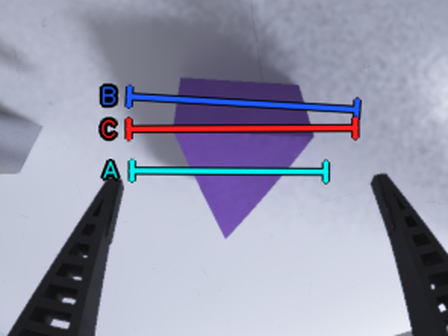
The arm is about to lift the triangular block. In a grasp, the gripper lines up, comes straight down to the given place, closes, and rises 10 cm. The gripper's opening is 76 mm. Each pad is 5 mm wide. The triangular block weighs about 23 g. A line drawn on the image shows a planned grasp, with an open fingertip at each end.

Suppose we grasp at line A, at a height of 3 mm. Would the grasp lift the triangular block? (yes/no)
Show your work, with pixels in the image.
Open fingertips: (132, 170) and (325, 171)
Way in: clear.
The fingers overlap it by 21 mm from their tips.
Width at the pads: 11 mm
Once gripped, the pads press on it about 20° from head-on.
Weight: about 23 g
Center of mass: (235, 150), 22 mm horizontally from the middle of where it's gripped
The pads can hold that.
Answer: yes
